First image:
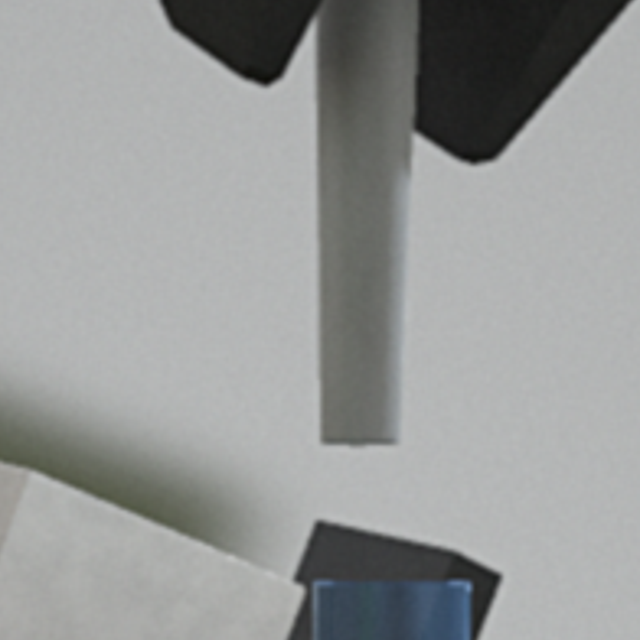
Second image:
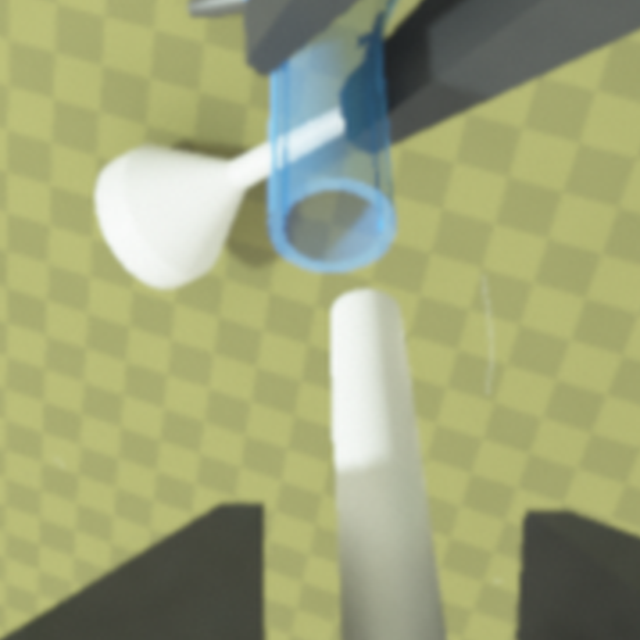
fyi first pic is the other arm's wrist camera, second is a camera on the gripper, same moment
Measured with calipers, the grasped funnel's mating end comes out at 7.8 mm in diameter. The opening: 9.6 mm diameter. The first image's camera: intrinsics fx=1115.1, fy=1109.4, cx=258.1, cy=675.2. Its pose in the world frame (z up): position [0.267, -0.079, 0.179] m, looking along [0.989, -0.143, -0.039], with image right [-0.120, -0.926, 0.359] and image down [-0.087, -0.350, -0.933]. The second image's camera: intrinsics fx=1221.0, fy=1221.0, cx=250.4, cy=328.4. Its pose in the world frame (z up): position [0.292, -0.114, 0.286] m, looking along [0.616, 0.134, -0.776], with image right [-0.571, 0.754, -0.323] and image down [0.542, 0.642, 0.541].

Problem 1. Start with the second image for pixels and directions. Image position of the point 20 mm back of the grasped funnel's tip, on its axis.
(381, 492)

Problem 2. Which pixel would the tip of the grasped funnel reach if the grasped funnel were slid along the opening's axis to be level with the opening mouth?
(361, 233)

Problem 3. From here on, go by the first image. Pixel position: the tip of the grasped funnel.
(360, 442)

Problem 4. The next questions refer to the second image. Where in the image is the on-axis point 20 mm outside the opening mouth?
(337, 384)

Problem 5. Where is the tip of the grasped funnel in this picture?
(366, 314)

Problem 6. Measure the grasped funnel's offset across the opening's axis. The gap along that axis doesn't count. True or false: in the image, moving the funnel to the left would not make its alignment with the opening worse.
True

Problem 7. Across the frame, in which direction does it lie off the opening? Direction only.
right

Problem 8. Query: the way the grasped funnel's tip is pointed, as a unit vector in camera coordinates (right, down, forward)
[0.01, -0.72, 0.70]

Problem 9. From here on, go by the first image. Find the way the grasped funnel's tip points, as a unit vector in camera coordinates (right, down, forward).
[0.00, 0.99, 0.12]

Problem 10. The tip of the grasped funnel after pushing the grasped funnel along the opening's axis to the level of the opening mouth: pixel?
(359, 582)

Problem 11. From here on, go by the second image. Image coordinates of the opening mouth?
(332, 227)

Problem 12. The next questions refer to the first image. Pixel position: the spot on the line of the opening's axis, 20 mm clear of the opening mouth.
(394, 326)

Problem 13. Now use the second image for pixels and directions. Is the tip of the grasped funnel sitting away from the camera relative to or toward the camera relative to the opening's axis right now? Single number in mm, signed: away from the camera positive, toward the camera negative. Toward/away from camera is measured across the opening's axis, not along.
1.1

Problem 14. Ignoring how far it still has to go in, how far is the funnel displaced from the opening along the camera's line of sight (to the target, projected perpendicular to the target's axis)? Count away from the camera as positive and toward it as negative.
+1.1 mm

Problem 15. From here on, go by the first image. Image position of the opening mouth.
(391, 582)

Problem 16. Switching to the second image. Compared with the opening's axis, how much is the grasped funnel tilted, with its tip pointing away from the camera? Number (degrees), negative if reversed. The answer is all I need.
1.2

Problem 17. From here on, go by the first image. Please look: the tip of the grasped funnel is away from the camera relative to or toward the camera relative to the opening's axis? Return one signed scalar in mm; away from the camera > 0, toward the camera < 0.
-1.6

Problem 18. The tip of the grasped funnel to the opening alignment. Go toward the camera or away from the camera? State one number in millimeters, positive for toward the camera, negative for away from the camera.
-1.6
